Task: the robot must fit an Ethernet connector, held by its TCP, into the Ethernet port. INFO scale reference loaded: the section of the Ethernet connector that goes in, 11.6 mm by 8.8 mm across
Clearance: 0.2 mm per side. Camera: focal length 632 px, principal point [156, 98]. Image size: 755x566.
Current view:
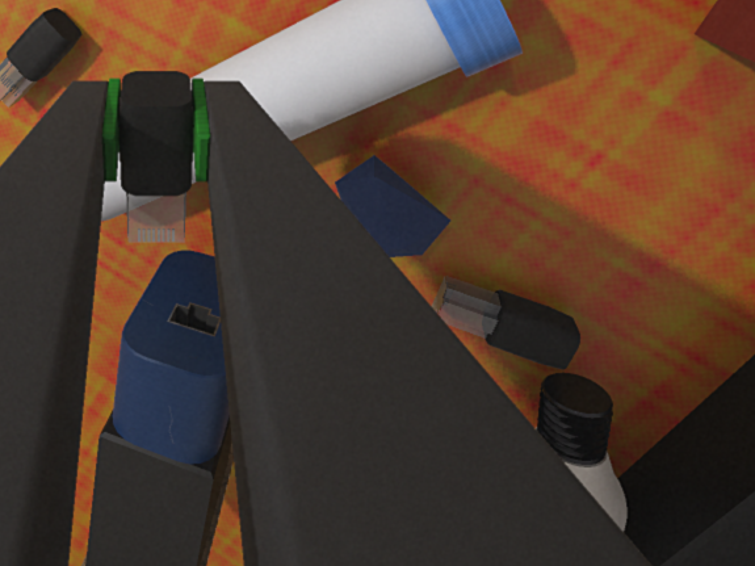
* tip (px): [156, 232]
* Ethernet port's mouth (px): [194, 319]
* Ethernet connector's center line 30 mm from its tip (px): [156, 111]
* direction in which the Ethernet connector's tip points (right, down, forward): [0.00, 0.85, 0.52]
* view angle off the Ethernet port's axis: 51°
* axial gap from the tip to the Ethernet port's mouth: 40.5 mm
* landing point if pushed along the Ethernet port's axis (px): [137, 382]

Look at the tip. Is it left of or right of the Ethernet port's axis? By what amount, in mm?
left, 11.9 mm

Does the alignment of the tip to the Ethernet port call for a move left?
no

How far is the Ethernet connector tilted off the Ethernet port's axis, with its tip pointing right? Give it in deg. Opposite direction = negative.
+5

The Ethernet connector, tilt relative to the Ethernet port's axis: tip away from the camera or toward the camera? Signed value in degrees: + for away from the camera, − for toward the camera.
+12

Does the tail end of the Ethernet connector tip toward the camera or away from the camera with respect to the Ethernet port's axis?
toward

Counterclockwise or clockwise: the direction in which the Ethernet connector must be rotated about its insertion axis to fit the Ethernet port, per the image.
clockwise

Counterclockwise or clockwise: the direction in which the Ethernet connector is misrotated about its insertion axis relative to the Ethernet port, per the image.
counterclockwise

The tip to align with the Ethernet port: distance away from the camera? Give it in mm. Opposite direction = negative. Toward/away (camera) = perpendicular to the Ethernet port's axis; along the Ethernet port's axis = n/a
+24.9
